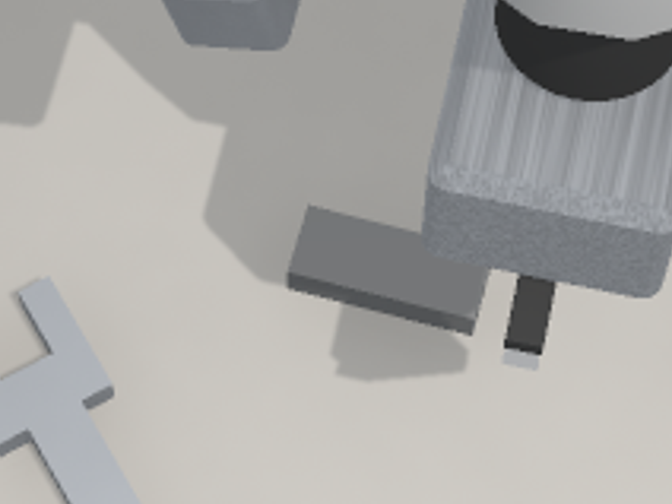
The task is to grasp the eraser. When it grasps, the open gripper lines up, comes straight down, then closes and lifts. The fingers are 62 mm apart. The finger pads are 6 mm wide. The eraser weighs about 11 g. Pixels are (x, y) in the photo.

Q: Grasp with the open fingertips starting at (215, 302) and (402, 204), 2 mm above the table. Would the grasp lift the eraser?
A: No.
